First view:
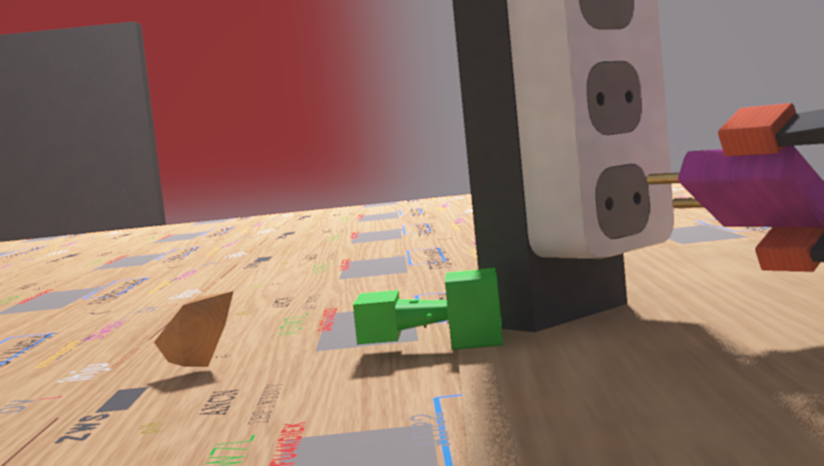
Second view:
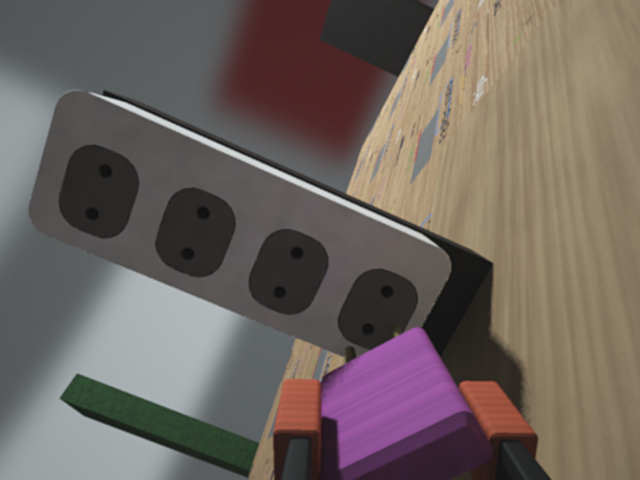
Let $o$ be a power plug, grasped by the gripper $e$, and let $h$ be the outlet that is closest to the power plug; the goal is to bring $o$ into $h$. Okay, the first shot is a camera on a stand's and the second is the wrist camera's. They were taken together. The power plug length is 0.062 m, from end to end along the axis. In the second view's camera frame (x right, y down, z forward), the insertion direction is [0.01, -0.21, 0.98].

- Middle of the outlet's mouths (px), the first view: (623, 201)
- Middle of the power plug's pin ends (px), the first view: (661, 191)
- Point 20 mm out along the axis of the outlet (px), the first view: (665, 200)
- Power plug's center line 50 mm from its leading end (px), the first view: (782, 187)
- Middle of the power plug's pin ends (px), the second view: (371, 339)
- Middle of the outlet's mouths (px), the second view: (377, 310)
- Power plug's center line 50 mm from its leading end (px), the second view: (396, 436)
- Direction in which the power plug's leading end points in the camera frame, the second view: [0.01, -0.21, 0.98]
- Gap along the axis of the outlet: 21.4 mm
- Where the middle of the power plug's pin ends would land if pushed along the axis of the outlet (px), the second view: (365, 315)
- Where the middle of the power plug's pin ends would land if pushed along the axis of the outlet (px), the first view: (616, 192)
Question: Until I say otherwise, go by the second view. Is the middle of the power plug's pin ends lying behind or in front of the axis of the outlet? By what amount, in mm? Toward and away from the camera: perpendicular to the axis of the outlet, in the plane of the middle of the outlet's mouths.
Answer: Behind, 0.6 mm
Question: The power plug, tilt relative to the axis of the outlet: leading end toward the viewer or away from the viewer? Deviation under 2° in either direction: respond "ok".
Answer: ok
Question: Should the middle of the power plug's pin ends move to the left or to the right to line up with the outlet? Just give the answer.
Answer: Right
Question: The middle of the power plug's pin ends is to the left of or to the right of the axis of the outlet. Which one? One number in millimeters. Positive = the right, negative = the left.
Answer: -5.6
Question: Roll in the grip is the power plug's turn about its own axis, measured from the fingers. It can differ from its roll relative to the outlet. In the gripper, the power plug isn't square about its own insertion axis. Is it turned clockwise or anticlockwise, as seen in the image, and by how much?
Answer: anticlockwise, 31°
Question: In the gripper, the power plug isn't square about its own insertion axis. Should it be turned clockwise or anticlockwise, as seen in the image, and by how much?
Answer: clockwise, 31°
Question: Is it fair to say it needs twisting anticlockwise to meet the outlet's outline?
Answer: Yes
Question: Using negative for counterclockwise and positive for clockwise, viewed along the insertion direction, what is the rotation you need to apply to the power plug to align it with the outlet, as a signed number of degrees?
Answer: -36°
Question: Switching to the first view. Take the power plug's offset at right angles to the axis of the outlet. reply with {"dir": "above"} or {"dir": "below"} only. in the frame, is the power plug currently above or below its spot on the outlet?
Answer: {"dir": "above"}
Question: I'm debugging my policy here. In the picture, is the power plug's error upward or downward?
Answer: Upward
